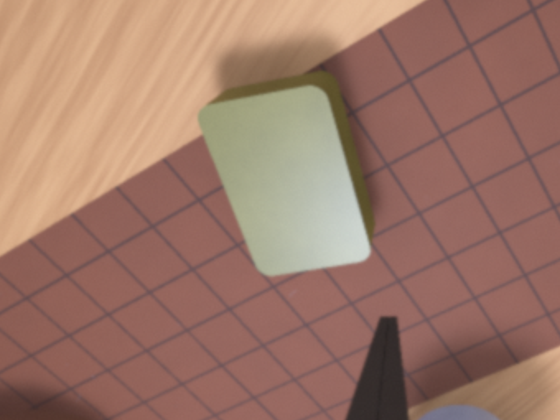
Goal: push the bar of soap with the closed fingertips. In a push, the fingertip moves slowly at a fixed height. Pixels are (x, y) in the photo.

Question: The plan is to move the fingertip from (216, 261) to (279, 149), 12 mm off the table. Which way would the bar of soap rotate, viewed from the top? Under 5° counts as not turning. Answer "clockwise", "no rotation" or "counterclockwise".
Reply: clockwise

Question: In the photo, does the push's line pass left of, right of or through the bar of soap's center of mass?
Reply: Left of it

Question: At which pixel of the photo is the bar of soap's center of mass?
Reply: (295, 177)

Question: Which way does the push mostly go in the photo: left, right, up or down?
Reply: up
